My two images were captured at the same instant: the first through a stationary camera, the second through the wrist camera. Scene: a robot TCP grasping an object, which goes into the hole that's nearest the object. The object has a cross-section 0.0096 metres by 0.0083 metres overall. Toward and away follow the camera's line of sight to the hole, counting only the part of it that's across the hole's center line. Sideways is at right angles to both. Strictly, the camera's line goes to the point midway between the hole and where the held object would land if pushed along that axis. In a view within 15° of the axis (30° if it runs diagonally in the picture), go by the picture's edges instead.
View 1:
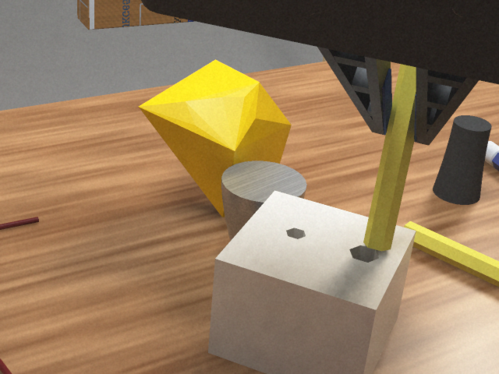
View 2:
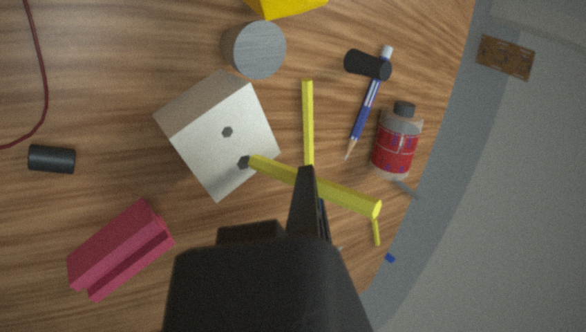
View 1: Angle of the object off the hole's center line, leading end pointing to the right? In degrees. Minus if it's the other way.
-1.4
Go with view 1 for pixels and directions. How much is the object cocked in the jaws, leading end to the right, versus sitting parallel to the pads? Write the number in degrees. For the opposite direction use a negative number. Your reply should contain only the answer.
0.6
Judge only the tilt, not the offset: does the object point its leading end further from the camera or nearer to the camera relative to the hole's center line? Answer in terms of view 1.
nearer
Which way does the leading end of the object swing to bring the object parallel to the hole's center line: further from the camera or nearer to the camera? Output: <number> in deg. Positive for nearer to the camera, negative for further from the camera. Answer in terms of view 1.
-13.8
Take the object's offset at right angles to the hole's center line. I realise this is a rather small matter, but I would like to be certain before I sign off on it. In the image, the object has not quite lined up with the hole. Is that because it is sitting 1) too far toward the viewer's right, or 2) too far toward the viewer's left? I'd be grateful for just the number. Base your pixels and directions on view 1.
1
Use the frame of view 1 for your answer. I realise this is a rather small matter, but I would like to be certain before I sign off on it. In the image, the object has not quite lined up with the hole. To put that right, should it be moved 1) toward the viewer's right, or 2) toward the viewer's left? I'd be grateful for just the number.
2
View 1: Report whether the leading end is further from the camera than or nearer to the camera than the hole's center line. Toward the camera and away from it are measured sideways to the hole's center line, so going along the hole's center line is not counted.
further
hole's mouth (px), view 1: (364, 253)
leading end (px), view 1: (376, 245)
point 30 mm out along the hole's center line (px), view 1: (378, 176)
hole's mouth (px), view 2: (244, 162)
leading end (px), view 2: (253, 161)
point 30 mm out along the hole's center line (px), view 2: (272, 187)
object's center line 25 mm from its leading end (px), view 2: (284, 173)
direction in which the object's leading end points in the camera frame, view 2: [-0.76, -0.28, 0.59]
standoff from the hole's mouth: 1.2 mm
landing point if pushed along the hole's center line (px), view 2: (252, 160)
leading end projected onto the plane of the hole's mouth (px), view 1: (376, 248)
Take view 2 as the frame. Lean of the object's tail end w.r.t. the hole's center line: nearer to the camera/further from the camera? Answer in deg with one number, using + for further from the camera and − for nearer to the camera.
2.5
